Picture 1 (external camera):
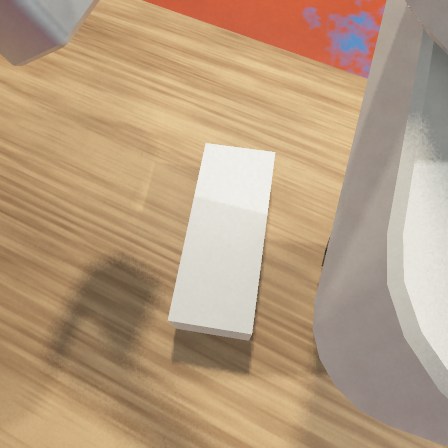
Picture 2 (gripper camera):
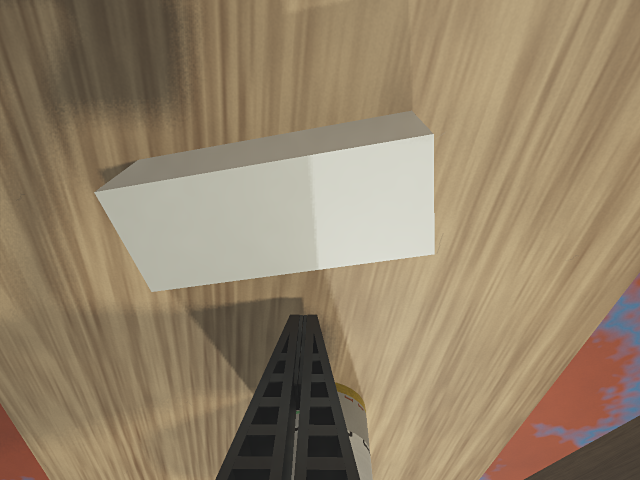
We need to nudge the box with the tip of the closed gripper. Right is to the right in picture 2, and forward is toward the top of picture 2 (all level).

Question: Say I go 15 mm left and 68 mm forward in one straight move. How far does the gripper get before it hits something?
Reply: About 28 mm
